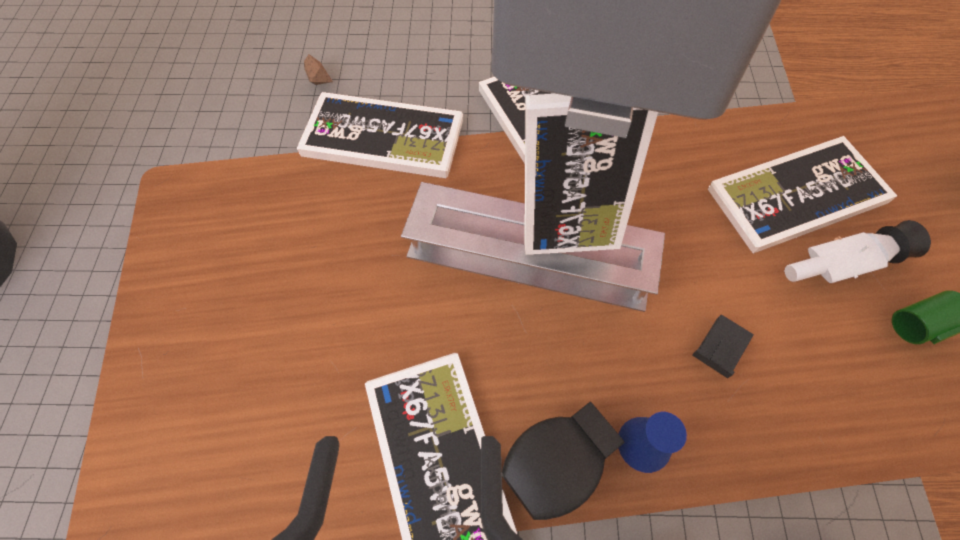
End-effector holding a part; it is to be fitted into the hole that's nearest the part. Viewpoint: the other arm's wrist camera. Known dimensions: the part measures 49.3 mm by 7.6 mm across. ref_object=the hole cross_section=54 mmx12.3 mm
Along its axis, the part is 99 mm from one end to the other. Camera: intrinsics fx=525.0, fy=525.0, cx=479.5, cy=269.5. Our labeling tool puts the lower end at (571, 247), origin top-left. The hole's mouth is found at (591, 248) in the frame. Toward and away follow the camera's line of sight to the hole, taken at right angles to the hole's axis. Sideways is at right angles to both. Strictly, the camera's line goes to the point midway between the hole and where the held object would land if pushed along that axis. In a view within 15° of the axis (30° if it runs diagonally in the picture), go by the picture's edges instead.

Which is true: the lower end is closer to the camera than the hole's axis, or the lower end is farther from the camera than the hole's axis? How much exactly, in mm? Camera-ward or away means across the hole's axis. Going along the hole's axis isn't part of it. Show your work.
Lower end at (571, 247), hole at (591, 248)
Gap along the axis ≈ 1.7 mm
Pushed straight in, it lands at (571, 248)
Its miss has a component of 6.5 px closer to the camera
Scale that way ≈ 1.62 px/mm
Offset = 6.5 / 1.62 = 4.0 mm
Final answer: Closer, 4.0 mm

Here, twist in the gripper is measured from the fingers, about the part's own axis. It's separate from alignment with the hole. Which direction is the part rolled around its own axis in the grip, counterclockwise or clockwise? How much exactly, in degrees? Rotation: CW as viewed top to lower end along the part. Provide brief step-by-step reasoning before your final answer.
Across its lower end, its midline runs from (527, 249) to (616, 244)
Square in the fingers, that would run from (528, 239) to (616, 254)
So it's rolled about 16° counterclockwise
Final answer: Counterclockwise, 16°

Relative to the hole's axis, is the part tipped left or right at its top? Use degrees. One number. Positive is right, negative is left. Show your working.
Lower end at (571, 247)
50 mm back along its center line: (580, 183)
If it were straight, that would be at (588, 192)
The difference has a component of 10.0 px left
At about 2.26 px/mm, that's 10.0 / 2.26 = 4.4 mm
Its top leans asin(4.4 / 50) = 5° that way, so its lower end points right
Final answer: -5

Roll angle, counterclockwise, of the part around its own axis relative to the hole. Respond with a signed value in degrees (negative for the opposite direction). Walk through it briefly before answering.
Across its lower end, its midline runs from (527, 249) to (616, 244)
Matched to the hole, that would run from (528, 239) to (616, 254)
So it's rolled about 16° counterclockwise
Final answer: 16

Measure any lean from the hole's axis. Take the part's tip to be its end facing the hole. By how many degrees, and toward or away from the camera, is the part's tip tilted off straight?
4 degrees, toward the camera.

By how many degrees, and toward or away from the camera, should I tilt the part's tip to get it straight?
4 degrees, away from the camera.
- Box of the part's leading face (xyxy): [526, 240, 617, 253]
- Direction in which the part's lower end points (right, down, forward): [0.07, 0.53, 0.84]
